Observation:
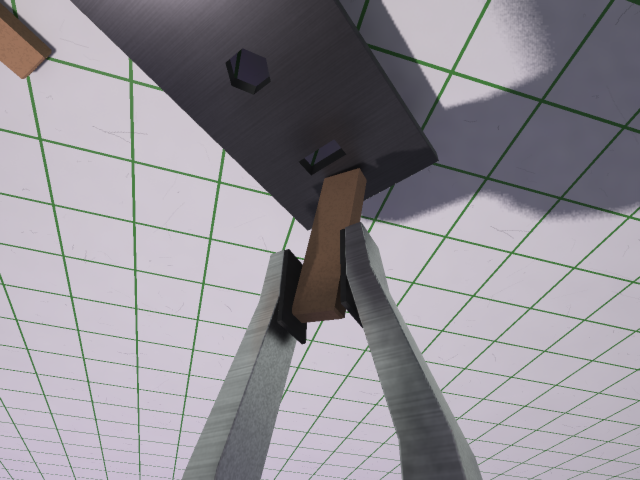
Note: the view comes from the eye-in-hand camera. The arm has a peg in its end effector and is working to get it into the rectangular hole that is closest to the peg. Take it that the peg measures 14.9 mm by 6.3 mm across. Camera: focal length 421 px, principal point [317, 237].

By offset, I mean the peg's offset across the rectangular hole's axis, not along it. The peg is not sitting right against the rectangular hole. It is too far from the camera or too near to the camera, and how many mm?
Too far from the camera, by 8 mm.
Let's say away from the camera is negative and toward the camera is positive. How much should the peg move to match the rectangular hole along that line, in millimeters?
+8 mm
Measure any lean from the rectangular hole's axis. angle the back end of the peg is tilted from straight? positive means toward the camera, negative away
-7°
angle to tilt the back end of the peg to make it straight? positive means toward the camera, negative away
+7°
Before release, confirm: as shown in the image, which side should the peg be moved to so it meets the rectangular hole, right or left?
Left
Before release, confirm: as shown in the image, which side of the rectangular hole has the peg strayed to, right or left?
Right
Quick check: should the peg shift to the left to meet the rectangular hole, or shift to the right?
It should shift to the left.
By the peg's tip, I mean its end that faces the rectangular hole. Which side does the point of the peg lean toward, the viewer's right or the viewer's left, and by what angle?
The viewer's right, 9°
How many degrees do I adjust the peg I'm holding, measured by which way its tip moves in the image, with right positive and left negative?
-9°
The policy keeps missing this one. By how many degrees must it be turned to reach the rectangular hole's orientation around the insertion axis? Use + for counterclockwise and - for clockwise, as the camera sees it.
8°
